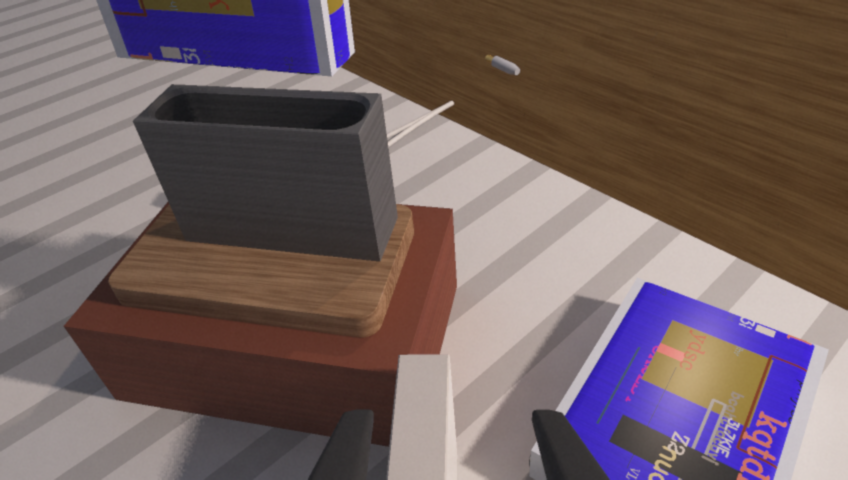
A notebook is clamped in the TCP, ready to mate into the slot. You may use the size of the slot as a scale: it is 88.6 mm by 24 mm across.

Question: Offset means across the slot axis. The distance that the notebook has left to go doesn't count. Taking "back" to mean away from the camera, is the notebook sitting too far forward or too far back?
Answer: too far forward

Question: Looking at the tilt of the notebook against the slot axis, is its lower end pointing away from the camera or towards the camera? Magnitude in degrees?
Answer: Towards, 2 degrees

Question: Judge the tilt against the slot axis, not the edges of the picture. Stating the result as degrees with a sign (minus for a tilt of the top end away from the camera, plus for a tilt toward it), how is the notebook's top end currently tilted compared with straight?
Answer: -2°

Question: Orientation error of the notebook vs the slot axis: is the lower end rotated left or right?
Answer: Left

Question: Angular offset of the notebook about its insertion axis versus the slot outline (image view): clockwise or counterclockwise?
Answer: clockwise

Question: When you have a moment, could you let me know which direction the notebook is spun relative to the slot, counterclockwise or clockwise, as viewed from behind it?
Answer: Clockwise

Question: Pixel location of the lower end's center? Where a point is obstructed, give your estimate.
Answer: [235, 54]

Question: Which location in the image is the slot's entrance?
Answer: [257, 106]

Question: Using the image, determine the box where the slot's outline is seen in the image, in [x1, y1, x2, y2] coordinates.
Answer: [153, 88, 364, 126]

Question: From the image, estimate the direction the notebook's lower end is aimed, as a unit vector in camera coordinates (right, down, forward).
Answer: [0.04, 0.77, 0.63]

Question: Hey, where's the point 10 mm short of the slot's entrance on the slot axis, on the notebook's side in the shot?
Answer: [250, 83]

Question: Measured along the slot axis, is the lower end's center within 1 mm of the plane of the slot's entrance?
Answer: No

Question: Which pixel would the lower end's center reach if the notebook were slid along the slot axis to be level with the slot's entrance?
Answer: [252, 112]
